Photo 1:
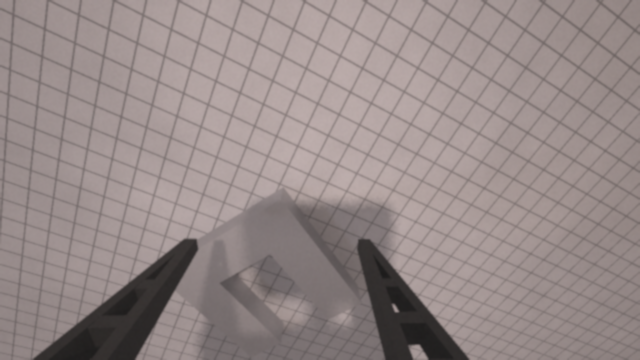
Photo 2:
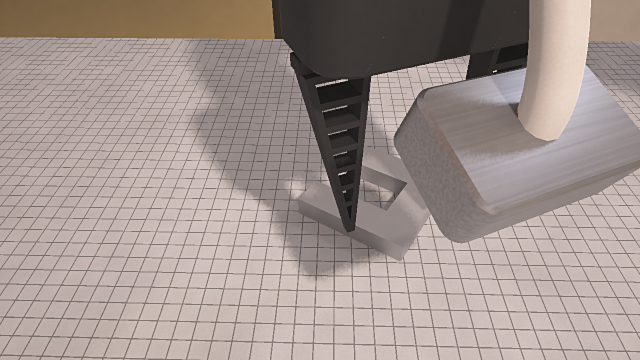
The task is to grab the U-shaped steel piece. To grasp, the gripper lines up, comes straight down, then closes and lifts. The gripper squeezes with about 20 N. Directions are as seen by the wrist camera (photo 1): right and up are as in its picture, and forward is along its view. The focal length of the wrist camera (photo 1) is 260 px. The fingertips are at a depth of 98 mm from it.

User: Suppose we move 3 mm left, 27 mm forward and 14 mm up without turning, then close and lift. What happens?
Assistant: It slips out as the fingers close.

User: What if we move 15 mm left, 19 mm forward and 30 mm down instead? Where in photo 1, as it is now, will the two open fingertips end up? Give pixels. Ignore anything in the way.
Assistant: (183, 299) and (318, 298)

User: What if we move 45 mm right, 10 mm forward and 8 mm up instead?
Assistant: (318, 217) and (460, 218)
